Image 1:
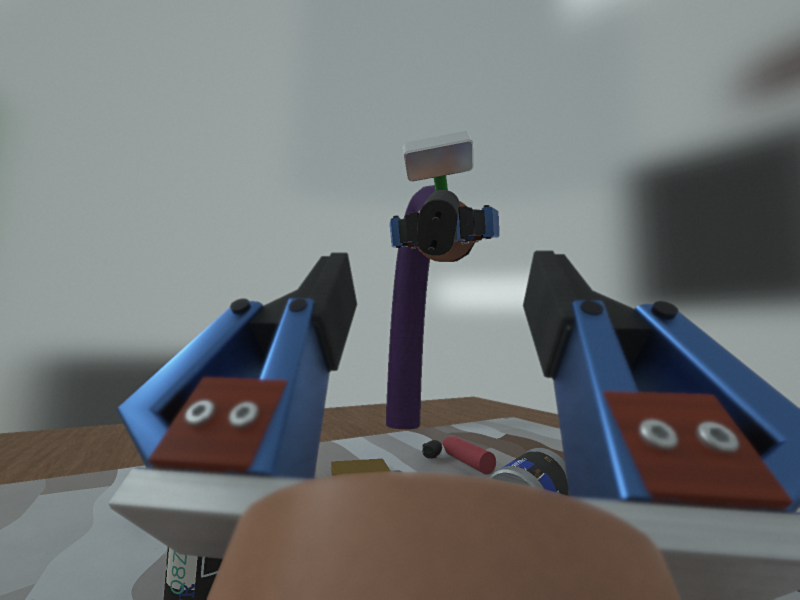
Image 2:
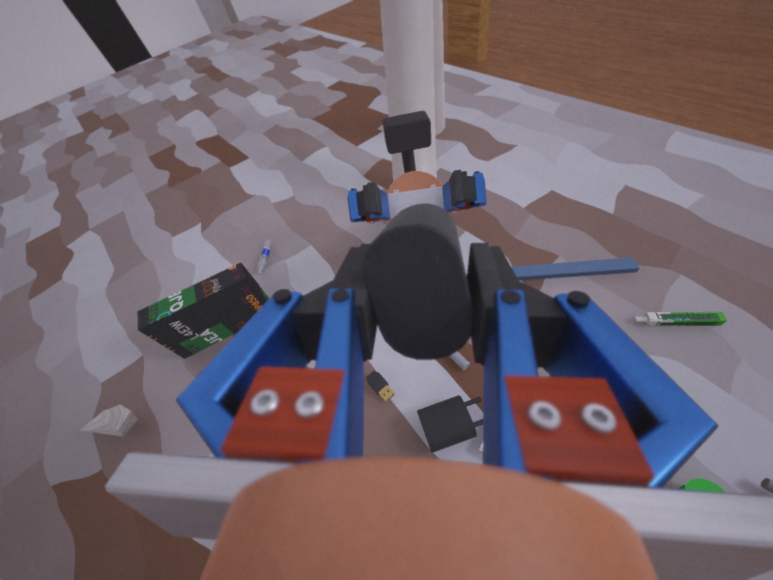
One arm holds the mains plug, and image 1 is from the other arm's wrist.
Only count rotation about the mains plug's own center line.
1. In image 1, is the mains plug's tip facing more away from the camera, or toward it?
Toward
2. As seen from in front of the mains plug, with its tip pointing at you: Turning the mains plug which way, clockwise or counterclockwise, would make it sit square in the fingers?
Counterclockwise
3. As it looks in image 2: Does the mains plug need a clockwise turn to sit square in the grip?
Yes
